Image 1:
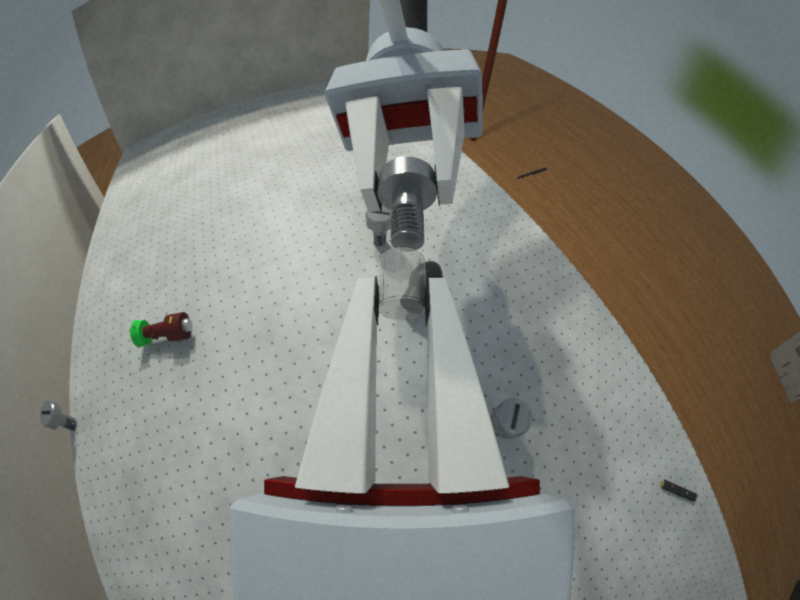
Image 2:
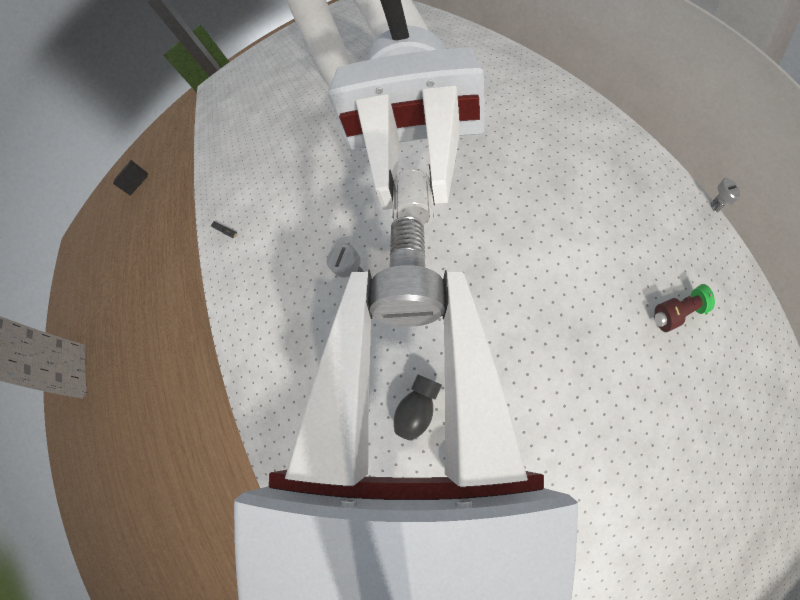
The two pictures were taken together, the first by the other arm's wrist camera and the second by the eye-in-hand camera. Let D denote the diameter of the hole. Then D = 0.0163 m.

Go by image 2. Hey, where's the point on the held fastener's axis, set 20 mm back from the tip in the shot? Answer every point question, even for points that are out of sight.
[407, 261]
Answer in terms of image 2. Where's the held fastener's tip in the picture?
[407, 225]
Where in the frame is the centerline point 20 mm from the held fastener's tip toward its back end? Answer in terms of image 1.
[407, 210]
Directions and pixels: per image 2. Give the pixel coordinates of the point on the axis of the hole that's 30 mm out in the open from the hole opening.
[414, 269]
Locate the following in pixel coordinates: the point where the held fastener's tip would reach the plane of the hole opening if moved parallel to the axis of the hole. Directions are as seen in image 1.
[407, 256]
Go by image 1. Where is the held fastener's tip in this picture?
[407, 242]
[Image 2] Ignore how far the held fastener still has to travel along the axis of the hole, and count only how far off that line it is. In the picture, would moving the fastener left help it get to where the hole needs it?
No
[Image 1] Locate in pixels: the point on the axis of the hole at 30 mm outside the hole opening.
[402, 210]
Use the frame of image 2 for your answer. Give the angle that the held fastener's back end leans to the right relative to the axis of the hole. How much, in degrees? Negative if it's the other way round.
-1
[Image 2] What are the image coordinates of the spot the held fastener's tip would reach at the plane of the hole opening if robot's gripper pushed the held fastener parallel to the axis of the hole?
[407, 213]
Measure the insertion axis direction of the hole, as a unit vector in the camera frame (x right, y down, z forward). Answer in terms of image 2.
[0.00, -0.91, 0.41]
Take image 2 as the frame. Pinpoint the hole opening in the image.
[413, 217]
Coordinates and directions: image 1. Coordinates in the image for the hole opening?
[402, 260]
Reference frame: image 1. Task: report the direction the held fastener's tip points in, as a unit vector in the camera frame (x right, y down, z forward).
[-0.01, 0.90, -0.43]
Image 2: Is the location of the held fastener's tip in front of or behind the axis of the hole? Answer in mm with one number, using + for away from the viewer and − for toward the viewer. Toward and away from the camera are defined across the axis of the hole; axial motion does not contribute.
-2.6
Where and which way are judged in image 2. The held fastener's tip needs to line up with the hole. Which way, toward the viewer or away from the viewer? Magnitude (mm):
2.6 mm away
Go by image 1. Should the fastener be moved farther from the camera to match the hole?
Yes
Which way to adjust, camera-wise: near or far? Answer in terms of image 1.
Far.
